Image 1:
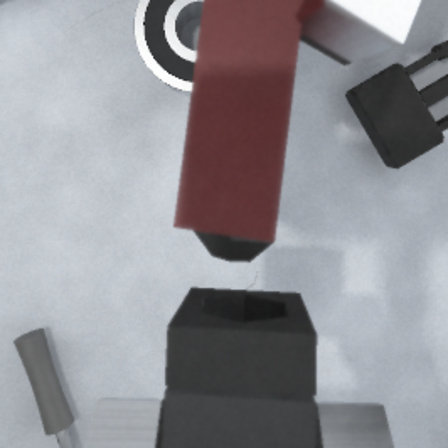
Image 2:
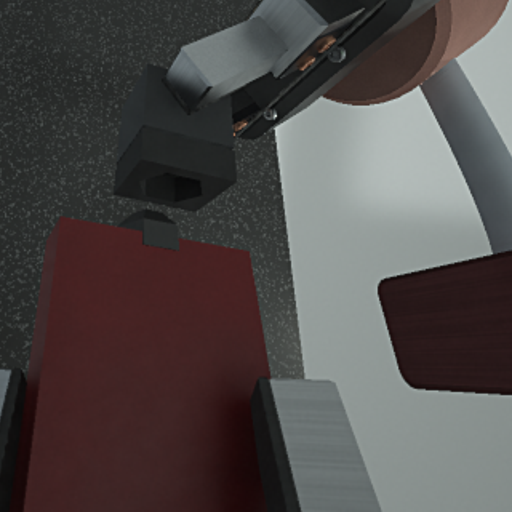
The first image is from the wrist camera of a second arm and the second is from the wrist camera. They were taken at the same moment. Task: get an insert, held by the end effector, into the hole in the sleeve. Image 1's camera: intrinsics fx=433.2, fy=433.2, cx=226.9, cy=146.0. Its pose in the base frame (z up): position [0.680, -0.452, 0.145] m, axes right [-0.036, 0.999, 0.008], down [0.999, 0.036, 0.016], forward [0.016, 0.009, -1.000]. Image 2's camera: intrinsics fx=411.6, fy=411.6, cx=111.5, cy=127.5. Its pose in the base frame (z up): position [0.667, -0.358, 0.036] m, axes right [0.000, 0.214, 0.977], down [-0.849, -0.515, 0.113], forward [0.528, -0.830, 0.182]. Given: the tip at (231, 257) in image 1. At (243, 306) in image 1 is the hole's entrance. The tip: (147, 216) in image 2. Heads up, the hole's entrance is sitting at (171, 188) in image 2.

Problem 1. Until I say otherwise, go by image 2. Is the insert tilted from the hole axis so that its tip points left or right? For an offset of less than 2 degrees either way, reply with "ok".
left
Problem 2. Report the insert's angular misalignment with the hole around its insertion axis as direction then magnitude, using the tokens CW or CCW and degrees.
CW 2
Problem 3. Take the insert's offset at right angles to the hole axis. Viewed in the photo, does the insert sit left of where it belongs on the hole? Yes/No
Yes
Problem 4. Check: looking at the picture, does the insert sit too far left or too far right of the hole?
Too far left
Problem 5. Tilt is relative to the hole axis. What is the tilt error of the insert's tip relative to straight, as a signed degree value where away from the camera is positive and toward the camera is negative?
+4°
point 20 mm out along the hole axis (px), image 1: (247, 190)
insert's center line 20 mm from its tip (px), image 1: (245, 150)
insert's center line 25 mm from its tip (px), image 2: (149, 327)
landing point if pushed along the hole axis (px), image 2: (149, 188)
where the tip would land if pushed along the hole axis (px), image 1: (230, 298)
